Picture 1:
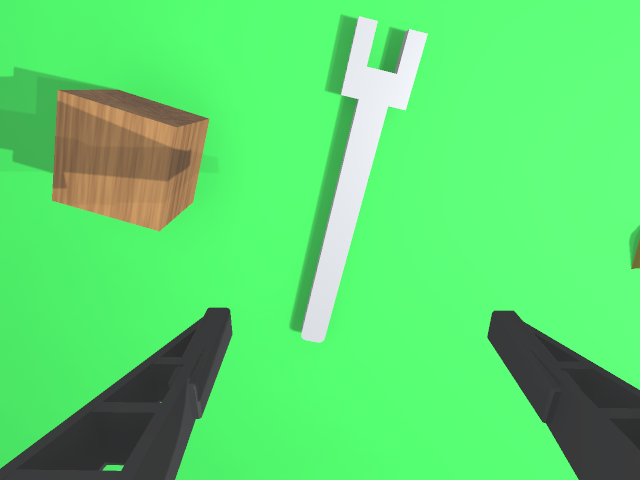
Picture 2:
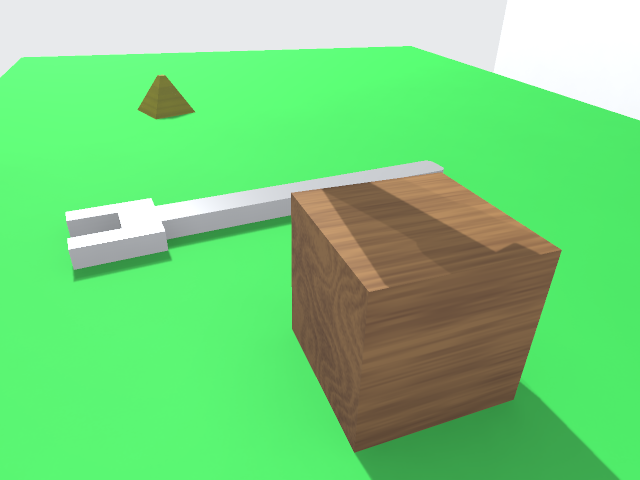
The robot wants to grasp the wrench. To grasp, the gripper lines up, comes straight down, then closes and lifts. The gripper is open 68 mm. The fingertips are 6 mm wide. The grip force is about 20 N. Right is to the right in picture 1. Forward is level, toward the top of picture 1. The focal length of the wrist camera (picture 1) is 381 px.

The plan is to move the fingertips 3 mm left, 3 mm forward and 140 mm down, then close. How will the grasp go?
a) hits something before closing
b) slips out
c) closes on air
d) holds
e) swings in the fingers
d

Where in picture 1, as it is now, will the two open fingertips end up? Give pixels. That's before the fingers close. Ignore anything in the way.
(279, 184) and (392, 185)

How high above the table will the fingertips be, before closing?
4 mm

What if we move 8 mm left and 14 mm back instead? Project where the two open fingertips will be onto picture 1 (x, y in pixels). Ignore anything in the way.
(206, 364) and (450, 367)

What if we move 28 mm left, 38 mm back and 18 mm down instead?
(173, 382) and (368, 385)

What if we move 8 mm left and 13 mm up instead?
(183, 354) and (475, 357)

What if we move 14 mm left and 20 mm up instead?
(148, 373) and (463, 377)

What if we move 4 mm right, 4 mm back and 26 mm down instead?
(262, 286) and (467, 288)

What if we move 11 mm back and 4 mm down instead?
(238, 345) and (476, 347)
